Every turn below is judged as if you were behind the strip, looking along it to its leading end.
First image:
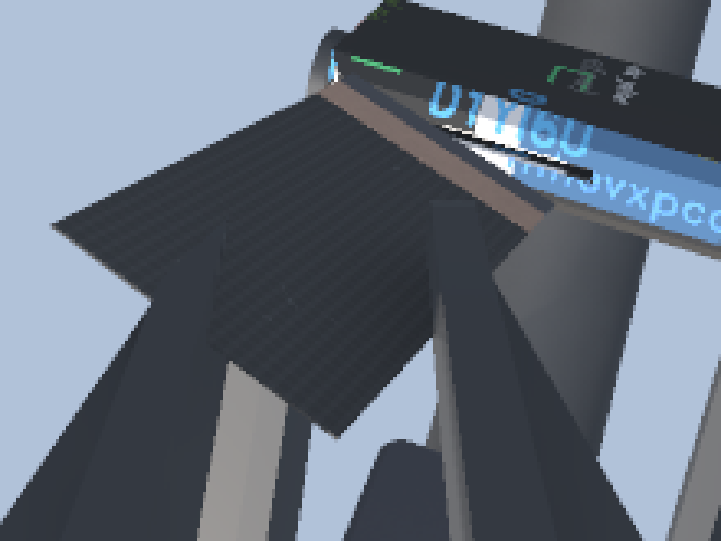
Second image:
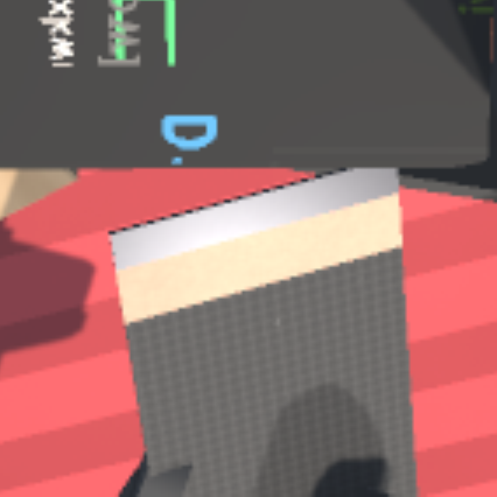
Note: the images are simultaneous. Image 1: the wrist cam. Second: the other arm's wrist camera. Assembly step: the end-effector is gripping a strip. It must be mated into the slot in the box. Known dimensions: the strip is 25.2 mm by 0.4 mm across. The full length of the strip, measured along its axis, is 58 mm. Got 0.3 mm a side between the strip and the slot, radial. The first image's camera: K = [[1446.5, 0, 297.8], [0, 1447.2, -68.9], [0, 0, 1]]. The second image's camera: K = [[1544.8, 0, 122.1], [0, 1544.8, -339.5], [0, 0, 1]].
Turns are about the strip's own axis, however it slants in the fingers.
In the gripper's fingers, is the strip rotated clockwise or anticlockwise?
Clockwise

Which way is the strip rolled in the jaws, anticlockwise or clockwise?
Clockwise
